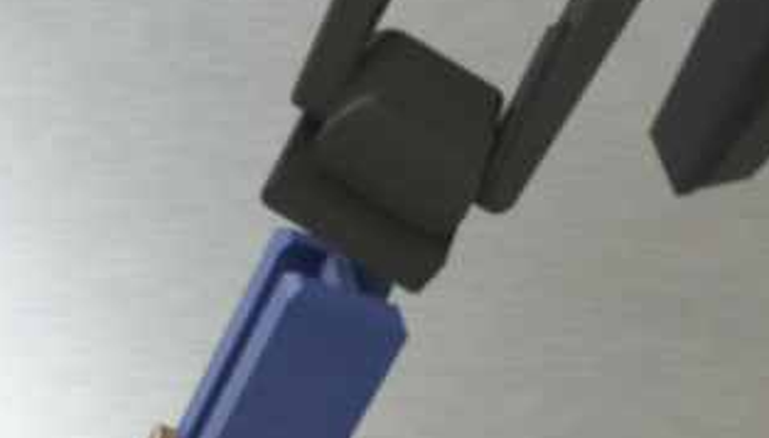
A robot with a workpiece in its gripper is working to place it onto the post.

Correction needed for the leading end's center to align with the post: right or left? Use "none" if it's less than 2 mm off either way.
right
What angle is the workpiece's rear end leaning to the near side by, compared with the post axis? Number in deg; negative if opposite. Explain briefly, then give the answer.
If it were straight, the workpiece would be seen about 66° from end-on
It's seen about 46° from end-on
Its rear end leans 66 - 46 = 20° to the near side, so its leading end points to the far side
Answer: 20
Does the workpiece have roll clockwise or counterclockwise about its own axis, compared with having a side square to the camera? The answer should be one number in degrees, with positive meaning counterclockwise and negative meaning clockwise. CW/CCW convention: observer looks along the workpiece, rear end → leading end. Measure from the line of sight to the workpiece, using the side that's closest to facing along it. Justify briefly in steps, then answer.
Across its leading end, its midline runs from (285, 142) to (441, 235)
Square to the camera, that would run from (292, 132) to (435, 246)
So it's rolled about 11° counterclockwise
Answer: 11
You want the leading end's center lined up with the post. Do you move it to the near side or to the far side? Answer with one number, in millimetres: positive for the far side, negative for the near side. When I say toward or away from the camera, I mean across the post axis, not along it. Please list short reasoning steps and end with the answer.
Leading end at (363, 189), post at (344, 272)
Gap along the axis ≈ 16.2 mm
Pushed straight on, it lands at (328, 255)
Its miss has a component of 7.4 px to the far side
Scale that way ≈ 2.34 px/mm
Offset = 7.4 / 2.34 = 3.2 mm
Answer: -3.2
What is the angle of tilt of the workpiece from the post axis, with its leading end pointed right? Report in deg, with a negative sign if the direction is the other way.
-8
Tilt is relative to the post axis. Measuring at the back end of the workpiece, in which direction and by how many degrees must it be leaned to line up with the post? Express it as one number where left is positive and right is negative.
+8°
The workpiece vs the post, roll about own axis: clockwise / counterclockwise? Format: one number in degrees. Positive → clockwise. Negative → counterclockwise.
17
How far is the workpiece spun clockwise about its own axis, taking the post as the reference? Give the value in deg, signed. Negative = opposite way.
17
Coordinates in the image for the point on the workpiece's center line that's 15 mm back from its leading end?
(399, 143)
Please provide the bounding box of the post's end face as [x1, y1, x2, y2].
[289, 228, 402, 318]
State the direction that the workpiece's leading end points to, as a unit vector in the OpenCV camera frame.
[-0.39, 0.59, 0.70]
